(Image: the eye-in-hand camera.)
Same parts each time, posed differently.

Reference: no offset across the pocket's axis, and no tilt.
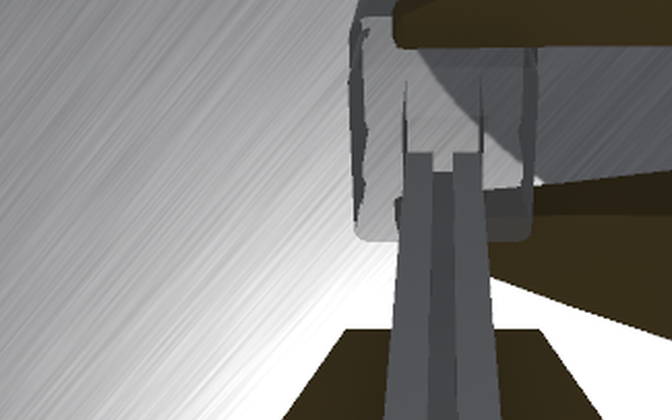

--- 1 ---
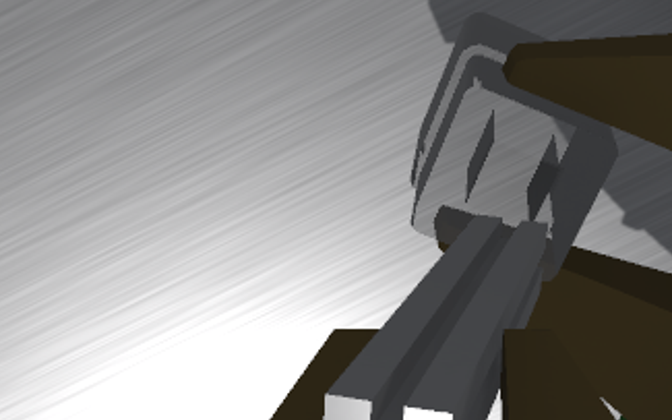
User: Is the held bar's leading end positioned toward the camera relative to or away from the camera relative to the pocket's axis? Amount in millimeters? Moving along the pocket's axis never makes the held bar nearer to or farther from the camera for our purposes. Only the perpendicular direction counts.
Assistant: 1.3 mm toward
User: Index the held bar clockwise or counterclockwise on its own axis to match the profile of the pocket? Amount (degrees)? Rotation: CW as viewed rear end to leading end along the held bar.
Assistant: 19° clockwise

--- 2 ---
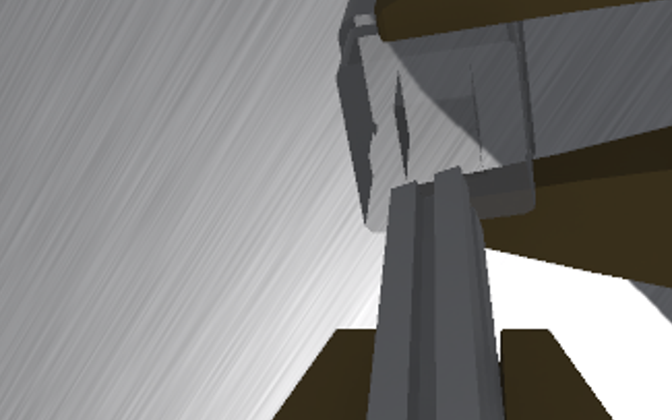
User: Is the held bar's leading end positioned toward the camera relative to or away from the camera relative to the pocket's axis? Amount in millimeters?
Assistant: 4.1 mm away
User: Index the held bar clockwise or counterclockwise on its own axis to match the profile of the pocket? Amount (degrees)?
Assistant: 11° clockwise

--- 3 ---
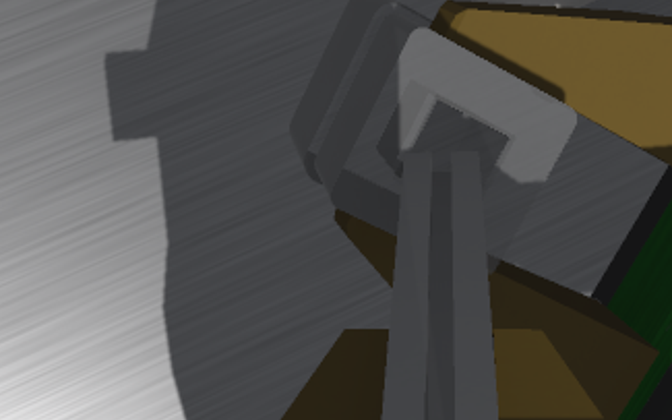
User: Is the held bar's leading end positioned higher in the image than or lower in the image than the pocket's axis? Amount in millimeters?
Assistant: 3.5 mm lower
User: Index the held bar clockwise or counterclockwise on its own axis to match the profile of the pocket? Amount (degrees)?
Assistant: 32° clockwise

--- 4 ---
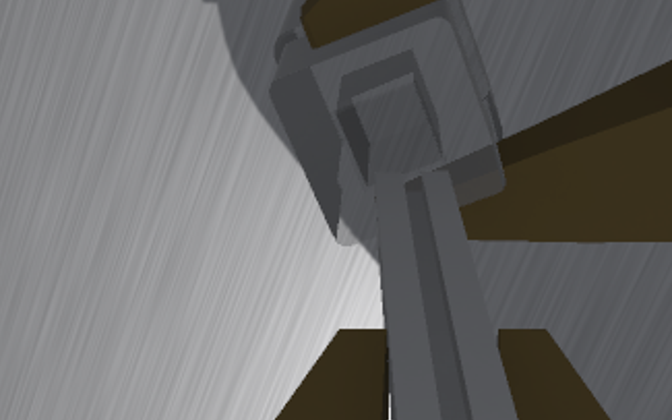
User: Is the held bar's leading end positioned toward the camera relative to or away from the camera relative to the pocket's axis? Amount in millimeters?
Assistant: 7.2 mm away
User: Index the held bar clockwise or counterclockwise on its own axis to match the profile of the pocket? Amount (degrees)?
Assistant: 20° counterclockwise

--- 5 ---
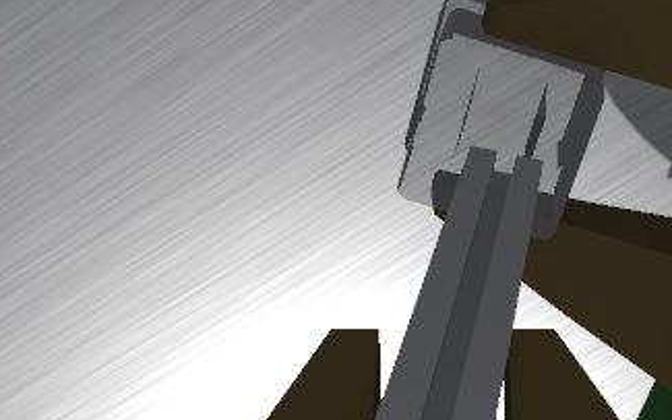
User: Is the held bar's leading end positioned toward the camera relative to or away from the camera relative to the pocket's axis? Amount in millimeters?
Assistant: 2.4 mm toward
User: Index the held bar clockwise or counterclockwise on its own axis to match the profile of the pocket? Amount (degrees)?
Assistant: 6° clockwise

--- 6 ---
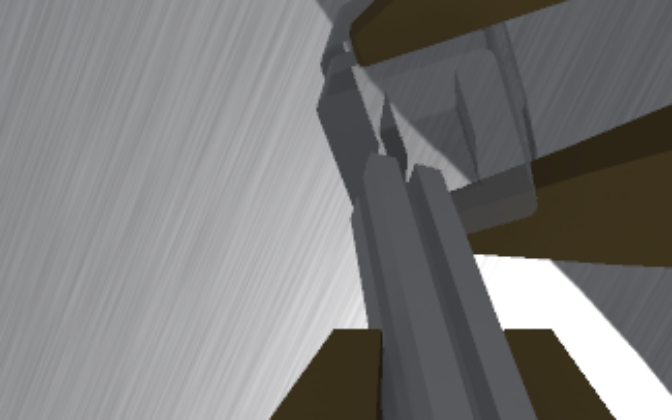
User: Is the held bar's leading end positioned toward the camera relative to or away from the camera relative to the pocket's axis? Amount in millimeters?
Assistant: 0.4 mm away
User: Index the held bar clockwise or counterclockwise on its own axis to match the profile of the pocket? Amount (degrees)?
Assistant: 35° counterclockwise

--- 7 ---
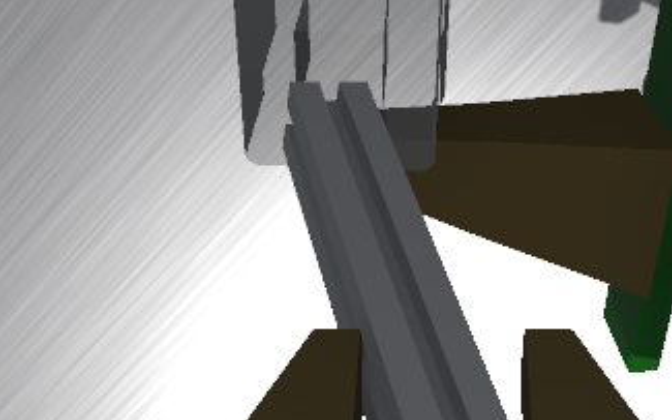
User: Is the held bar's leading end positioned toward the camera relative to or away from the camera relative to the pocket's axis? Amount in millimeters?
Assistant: 2.0 mm away
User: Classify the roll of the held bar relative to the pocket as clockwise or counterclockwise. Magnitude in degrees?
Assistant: 7° clockwise
